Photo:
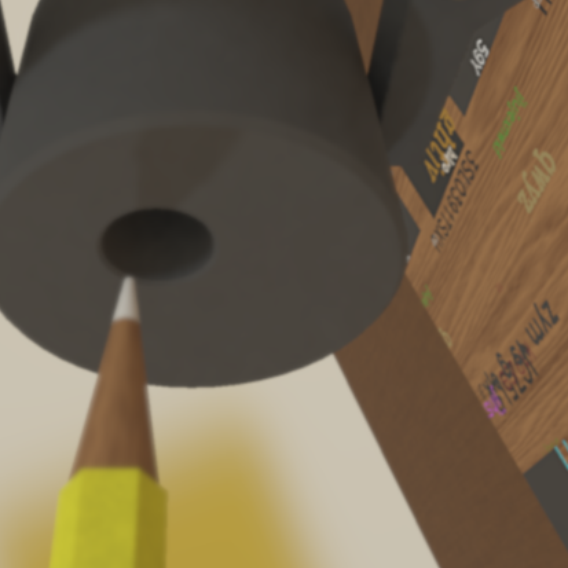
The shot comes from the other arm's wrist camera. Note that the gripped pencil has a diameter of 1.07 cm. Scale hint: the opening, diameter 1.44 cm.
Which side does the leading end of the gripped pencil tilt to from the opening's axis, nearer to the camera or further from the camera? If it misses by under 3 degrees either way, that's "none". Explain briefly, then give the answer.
If it were straight, the gripped pencil would be seen about 53° from end-on
It's seen about 53° from end-on
Its tail end leans 53 - 53 = 0°
=> none
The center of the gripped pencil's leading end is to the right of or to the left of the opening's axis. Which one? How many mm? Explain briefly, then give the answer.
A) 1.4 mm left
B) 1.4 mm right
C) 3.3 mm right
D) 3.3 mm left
Leading end at (129, 280), opening at (157, 249)
Gap along the axis ≈ 4.9 mm
Pushed straight in, it lands at (131, 249)
Its miss has a component of 26.1 px to the left
Scale that way ≈ 7.91 px/mm
Offset = 26.1 / 7.91 = 3.3 mm
=> D
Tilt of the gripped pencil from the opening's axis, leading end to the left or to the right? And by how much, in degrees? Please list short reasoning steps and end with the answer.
Leading end at (129, 280)
20 mm back along its center line: (117, 437)
If it were straight, that would be at (118, 437)
The difference has a component of 0.9 px to the left
At about 9.65 px/mm, that's 0.9 / 9.65 = 0.1 mm
Its tail end leans asin(0.1 / 20) = 0° that way
=> 0 degrees
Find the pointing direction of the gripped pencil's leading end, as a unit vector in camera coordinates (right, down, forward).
[0.00, -0.65, 0.76]
